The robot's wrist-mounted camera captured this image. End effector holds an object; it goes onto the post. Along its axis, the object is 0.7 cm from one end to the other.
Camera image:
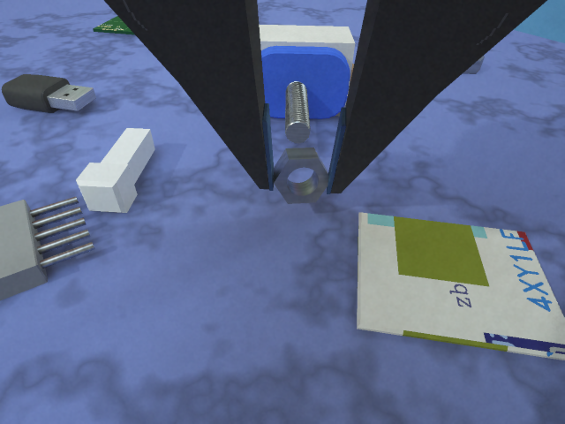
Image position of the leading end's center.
[298, 169]
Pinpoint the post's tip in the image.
[297, 133]
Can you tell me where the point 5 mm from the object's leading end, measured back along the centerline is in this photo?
[301, 178]
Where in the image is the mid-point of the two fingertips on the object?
[300, 185]
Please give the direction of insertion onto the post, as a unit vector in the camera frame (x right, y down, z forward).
[0.01, -0.66, 0.75]
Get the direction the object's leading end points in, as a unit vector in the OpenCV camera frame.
[-0.11, -0.55, 0.83]
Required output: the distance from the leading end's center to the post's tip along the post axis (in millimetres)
19 mm
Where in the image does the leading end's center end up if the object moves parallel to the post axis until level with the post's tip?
[297, 133]
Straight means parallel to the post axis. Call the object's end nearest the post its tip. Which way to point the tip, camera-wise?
Toward the camera.
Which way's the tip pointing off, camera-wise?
Away from the camera.
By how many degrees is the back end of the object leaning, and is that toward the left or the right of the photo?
7°, toward the right.
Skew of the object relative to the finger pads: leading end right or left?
left
